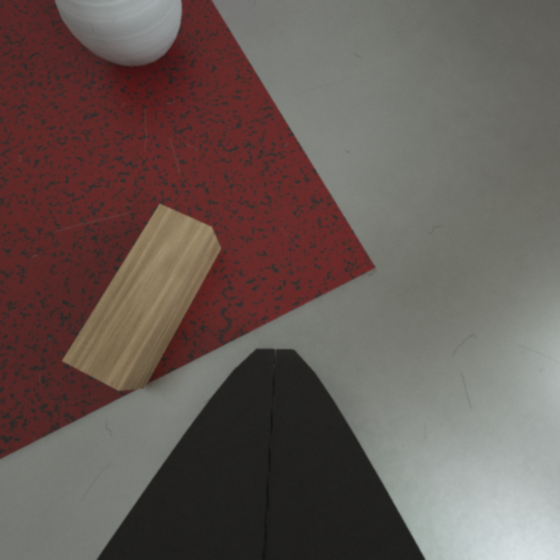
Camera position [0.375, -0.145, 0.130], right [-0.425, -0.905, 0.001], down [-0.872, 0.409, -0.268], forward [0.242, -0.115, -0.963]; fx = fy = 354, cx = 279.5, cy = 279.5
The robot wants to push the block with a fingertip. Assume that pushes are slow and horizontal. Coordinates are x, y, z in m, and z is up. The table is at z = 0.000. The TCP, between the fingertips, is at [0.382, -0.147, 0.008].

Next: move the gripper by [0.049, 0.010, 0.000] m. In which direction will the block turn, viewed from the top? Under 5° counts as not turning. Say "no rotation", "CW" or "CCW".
CCW
